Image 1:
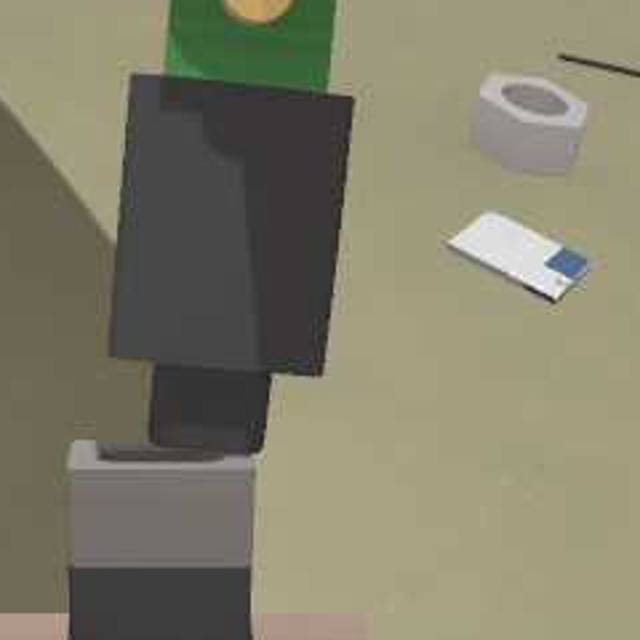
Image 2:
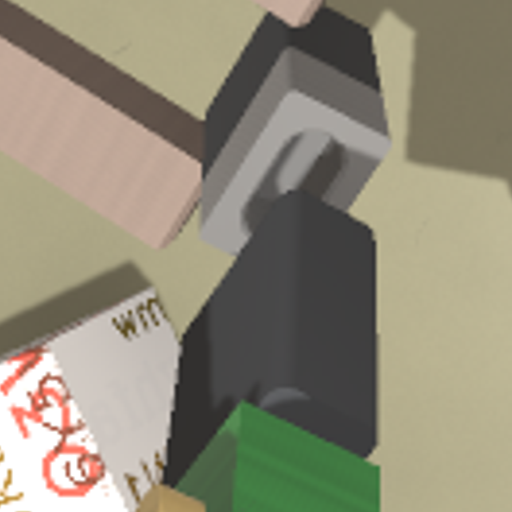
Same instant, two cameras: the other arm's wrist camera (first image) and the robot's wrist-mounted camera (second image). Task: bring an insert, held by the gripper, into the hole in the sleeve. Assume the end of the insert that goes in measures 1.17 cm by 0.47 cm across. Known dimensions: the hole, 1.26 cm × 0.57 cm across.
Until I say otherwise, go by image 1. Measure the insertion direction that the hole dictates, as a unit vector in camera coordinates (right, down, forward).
[0.00, 0.95, 0.33]
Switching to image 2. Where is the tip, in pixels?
(279, 235)
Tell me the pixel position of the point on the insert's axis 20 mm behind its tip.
(270, 369)
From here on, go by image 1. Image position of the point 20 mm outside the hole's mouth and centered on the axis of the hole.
(161, 250)
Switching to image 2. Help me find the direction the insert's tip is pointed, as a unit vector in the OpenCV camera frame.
[0.11, -0.65, 0.75]
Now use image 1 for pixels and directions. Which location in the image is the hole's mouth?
(160, 453)
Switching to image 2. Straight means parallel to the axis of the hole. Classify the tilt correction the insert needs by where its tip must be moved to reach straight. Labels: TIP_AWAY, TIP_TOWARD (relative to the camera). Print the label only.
TIP_AWAY
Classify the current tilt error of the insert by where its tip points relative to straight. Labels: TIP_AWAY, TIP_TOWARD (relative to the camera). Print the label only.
TIP_TOWARD
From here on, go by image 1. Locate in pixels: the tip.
(205, 445)
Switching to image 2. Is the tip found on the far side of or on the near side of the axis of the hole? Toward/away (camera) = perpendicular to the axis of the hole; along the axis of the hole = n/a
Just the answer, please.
far side
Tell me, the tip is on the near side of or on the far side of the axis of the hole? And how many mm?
4 mm to the far side
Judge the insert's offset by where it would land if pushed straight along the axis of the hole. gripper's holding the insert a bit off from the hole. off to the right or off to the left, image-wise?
to the left
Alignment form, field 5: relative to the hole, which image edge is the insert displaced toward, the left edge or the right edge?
Left edge
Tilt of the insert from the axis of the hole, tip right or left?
right
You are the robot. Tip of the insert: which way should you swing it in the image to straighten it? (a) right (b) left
b
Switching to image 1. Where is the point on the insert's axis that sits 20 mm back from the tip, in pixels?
(225, 244)
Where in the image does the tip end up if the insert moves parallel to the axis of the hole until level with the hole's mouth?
(205, 451)
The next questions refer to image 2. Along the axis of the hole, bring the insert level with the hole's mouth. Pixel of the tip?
(279, 231)
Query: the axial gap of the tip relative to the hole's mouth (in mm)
1
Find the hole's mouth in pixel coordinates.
(293, 190)
